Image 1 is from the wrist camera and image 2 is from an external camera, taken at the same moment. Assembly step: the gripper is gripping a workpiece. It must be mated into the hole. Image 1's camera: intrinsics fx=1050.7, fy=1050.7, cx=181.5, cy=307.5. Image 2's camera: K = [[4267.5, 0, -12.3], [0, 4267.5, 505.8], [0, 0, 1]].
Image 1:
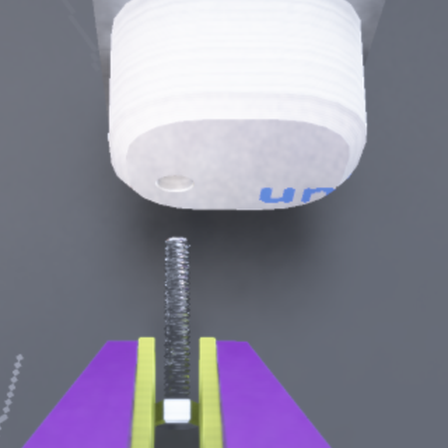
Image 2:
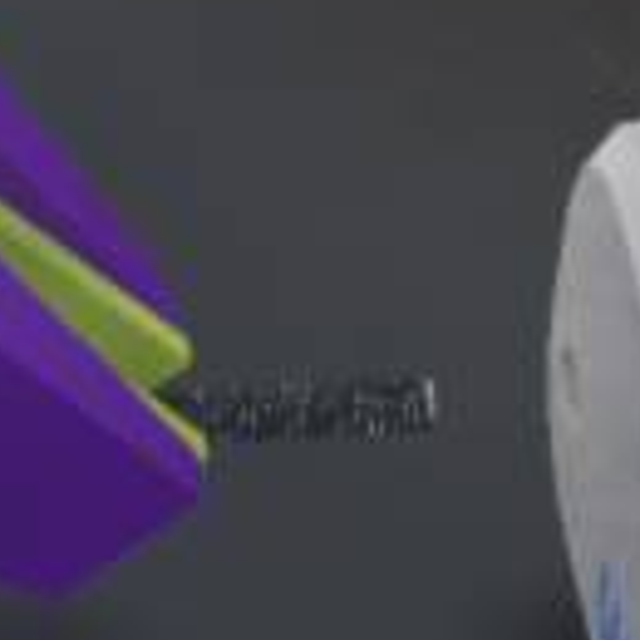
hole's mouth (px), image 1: (175,183)
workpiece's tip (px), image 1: (177,241)
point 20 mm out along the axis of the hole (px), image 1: (174,344)
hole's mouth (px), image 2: (570,391)
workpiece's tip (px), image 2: (429,403)
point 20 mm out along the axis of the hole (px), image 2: (187,413)
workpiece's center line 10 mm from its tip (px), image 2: (238,415)
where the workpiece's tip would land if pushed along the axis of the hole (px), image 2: (571,395)
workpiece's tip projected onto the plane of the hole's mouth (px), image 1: (177,183)

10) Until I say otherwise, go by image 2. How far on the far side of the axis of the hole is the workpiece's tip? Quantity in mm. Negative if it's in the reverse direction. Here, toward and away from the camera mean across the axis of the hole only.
-0.2
